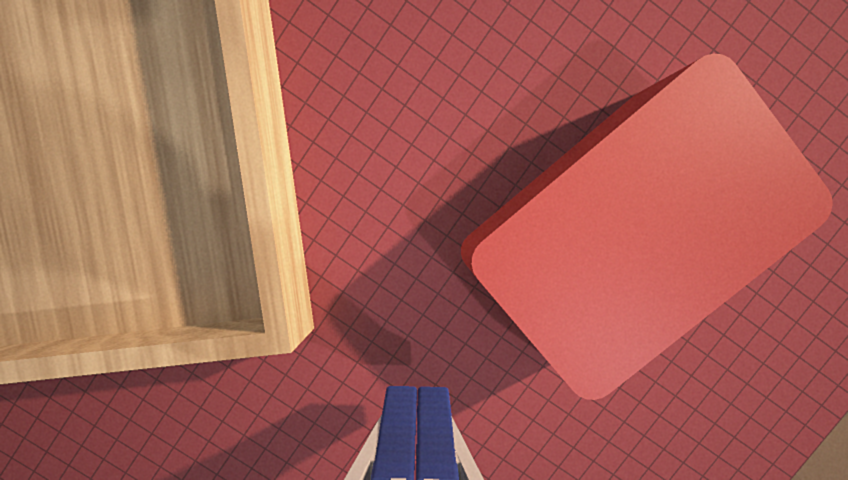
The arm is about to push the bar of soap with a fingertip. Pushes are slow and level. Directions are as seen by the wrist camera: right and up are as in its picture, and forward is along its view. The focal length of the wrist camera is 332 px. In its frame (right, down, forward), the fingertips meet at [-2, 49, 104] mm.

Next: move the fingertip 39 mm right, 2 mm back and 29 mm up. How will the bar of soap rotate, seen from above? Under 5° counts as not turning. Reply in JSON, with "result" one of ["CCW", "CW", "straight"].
{"result": "straight"}

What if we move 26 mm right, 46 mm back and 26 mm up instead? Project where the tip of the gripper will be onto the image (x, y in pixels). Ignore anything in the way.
[562, 372]

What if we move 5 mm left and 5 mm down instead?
[401, 413]

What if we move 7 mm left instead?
[393, 398]
